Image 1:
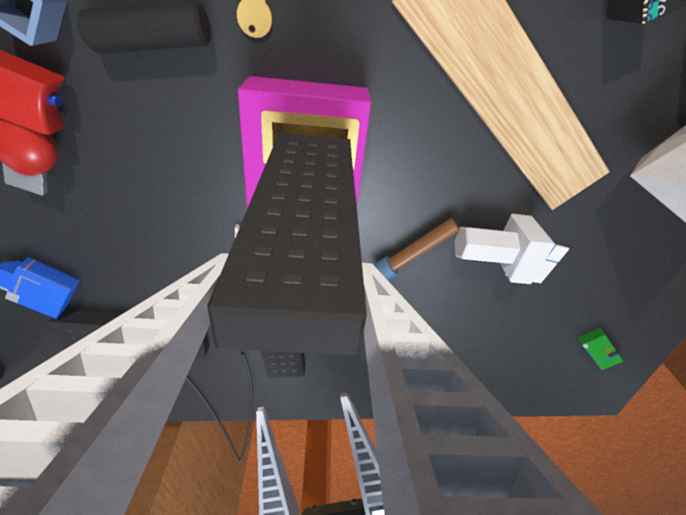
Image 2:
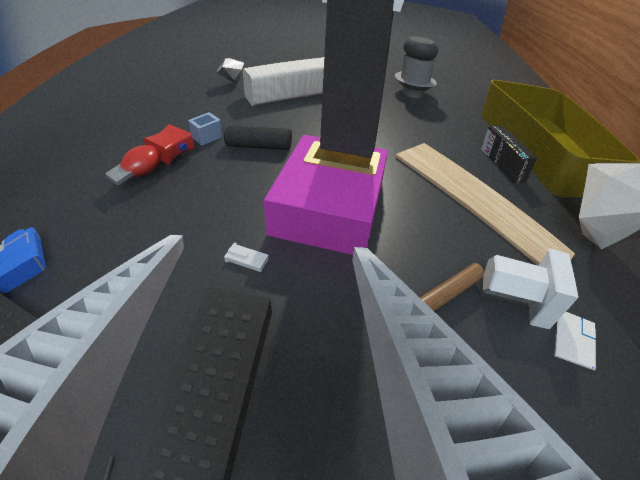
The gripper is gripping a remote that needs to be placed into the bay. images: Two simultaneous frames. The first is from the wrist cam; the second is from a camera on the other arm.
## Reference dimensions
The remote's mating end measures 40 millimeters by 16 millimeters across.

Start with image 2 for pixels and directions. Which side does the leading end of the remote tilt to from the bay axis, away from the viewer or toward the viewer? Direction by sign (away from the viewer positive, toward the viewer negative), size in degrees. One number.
-1

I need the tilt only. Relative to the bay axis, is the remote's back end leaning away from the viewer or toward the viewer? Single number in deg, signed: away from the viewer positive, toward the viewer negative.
1

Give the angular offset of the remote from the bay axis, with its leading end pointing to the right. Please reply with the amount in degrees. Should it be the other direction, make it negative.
0

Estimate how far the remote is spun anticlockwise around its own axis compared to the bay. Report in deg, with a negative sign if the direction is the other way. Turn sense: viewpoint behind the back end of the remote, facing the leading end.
0

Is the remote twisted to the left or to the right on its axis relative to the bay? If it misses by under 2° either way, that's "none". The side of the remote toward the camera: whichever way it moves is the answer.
none

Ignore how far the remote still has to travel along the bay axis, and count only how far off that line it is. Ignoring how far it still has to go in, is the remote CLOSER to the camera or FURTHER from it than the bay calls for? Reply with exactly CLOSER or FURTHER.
CLOSER
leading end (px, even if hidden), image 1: (314, 148)
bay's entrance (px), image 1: (309, 142)
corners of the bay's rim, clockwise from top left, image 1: (271, 121), (348, 129), (345, 161), (272, 155)
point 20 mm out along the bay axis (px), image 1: (307, 155)
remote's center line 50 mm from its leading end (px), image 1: (308, 187)
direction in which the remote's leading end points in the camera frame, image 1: [-0.01, -0.60, 0.80]
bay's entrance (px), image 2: (343, 156)
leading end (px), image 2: (347, 149)
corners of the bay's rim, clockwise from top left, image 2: (319, 145), (372, 155), (368, 168), (312, 158)
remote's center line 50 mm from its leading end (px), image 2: (353, 88)
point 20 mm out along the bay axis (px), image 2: (345, 134)
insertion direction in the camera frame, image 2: [-0.03, 0.69, 0.73]
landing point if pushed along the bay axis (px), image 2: (346, 157)
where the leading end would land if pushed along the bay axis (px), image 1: (314, 144)
